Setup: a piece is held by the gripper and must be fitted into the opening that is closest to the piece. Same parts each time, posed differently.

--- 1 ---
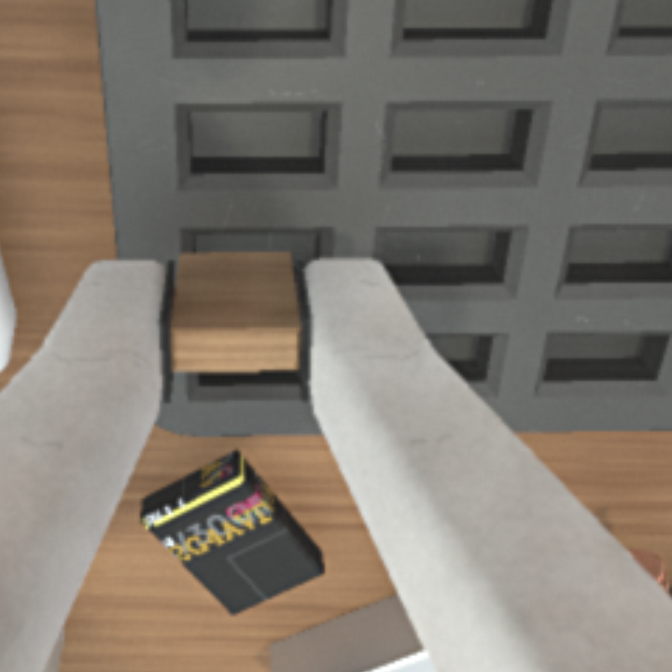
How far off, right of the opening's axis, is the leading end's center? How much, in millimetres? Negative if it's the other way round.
-2.9
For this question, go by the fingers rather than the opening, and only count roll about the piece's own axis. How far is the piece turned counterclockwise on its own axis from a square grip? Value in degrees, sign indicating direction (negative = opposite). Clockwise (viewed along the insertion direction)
0
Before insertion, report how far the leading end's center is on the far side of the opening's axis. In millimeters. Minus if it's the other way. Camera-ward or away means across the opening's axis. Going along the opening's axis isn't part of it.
0.2
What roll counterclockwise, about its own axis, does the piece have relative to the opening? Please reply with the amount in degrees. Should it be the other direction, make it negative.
0

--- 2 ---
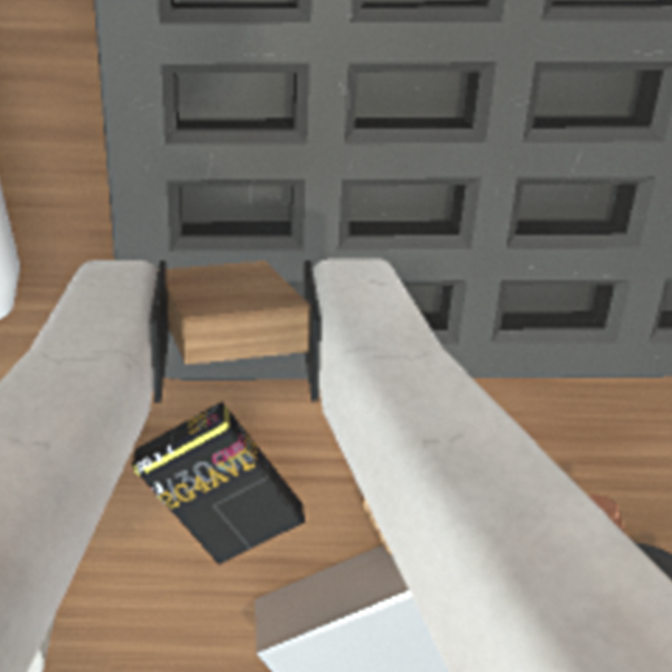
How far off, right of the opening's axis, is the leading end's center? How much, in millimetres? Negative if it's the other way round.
-3.2
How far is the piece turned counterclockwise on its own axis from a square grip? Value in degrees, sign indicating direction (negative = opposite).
1
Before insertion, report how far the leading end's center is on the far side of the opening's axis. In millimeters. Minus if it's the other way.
3.3
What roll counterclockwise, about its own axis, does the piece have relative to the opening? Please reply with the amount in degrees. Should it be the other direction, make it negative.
0
